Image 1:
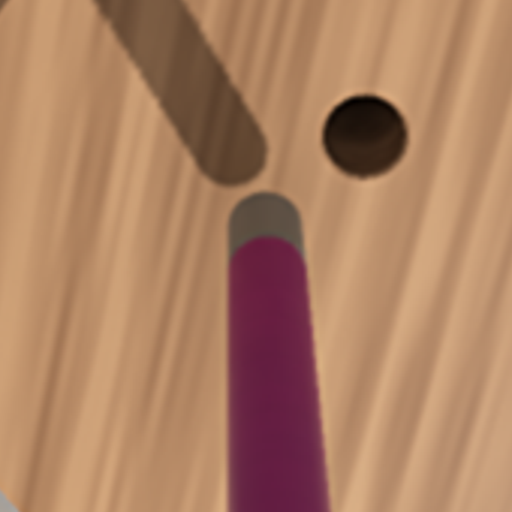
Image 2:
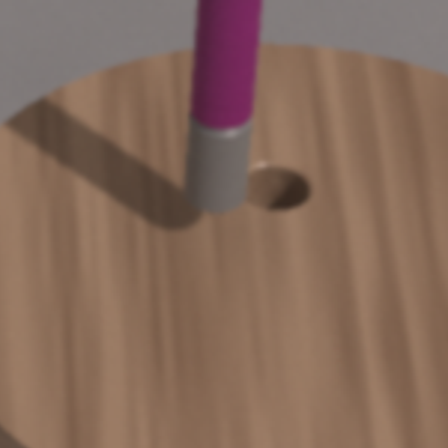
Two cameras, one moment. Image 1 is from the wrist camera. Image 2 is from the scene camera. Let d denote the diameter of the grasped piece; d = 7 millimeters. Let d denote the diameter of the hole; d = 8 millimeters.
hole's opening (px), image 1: (364, 136)
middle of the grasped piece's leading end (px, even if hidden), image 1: (264, 223)
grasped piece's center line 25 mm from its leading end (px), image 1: (269, 327)
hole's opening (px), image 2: (274, 186)
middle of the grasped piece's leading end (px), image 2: (214, 199)
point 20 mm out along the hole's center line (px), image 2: (287, 48)
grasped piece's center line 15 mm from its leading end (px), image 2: (222, 94)
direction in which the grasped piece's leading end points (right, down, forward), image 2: [-0.01, 0.74, 0.67]
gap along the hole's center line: 5 mm
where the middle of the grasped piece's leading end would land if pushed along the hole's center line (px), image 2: (211, 236)
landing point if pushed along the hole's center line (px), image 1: (264, 204)
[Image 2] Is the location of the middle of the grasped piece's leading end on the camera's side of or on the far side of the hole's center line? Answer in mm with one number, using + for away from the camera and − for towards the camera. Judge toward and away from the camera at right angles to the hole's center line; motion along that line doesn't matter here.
-10
